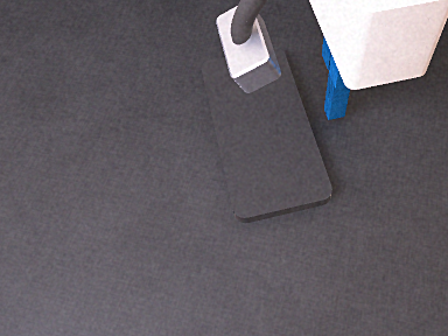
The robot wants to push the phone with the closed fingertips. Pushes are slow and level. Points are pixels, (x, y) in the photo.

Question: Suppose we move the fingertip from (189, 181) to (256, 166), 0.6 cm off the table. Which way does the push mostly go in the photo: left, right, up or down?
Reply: right

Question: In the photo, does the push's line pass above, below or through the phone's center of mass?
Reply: Below it

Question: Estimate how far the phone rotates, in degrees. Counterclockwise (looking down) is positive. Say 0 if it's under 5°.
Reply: 17
